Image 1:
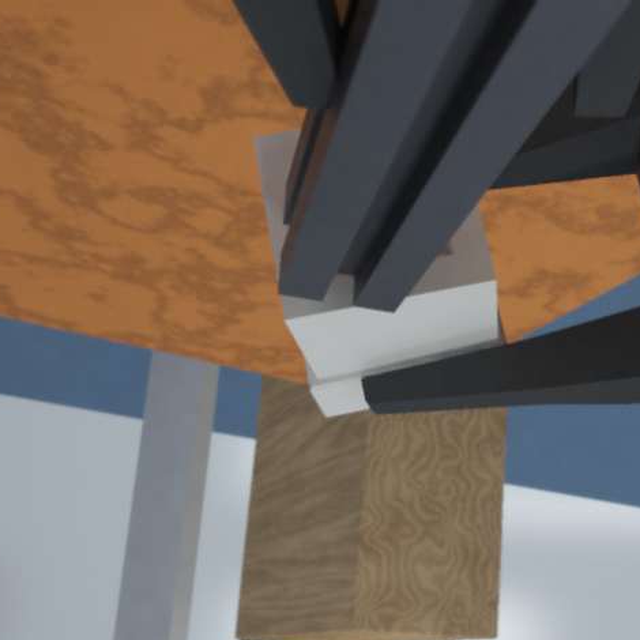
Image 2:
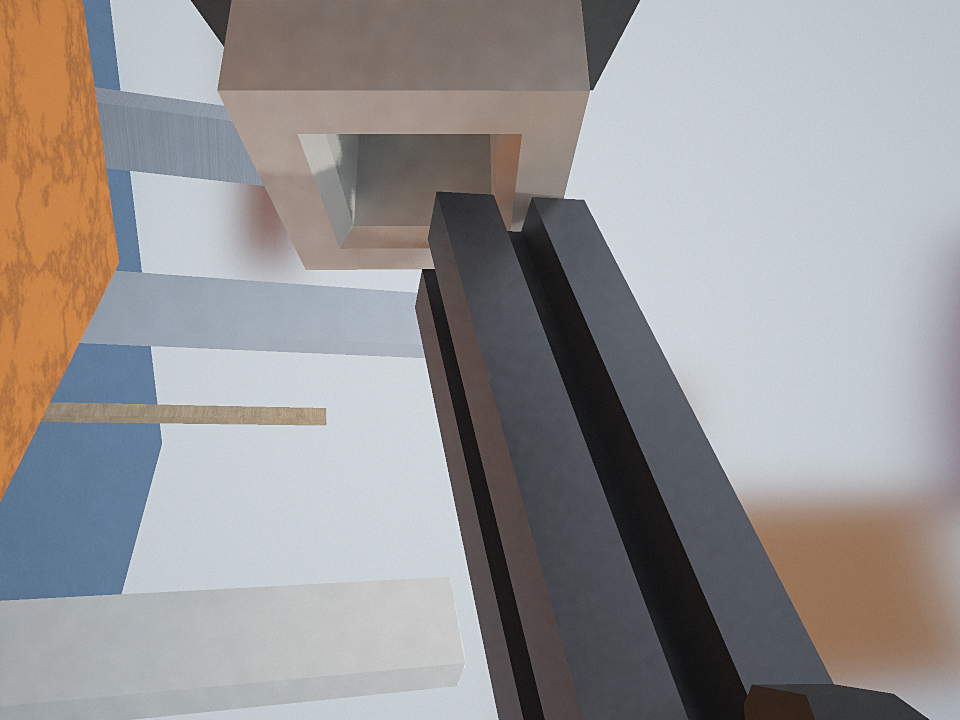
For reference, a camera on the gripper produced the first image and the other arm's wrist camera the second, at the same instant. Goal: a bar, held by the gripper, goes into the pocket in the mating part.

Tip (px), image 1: (340, 249)
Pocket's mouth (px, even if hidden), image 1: (372, 207)
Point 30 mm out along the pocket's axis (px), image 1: (329, 45)
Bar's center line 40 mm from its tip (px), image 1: (421, 80)
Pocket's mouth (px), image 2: (418, 199)
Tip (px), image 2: (495, 256)
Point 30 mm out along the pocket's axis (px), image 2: (412, 510)
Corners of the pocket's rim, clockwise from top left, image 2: (323, 147), (499, 147), (493, 239), (352, 240)
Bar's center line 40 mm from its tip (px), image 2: (632, 659)
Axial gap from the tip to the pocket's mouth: 3.6 mm
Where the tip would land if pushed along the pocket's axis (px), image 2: (494, 226)
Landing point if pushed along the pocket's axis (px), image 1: (345, 263)

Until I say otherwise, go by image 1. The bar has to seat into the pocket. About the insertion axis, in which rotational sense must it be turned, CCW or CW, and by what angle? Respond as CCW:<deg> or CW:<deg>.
CCW:13

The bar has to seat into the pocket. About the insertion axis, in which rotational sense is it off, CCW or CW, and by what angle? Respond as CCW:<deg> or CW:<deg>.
CW:13

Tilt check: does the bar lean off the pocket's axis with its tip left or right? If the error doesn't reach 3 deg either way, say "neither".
Left

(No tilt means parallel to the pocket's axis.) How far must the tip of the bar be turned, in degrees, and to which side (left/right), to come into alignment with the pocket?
18 degrees, right

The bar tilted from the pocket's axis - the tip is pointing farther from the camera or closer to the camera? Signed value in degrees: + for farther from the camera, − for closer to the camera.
+13

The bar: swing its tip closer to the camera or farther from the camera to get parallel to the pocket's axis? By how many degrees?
Closer, 13 deg

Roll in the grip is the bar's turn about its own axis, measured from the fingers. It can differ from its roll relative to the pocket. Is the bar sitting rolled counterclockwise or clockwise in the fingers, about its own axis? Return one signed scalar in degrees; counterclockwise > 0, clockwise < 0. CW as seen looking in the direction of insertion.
-1

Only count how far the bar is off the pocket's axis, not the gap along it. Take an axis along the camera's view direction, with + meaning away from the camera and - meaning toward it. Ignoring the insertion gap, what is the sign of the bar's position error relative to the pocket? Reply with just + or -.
-

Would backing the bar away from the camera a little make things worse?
No
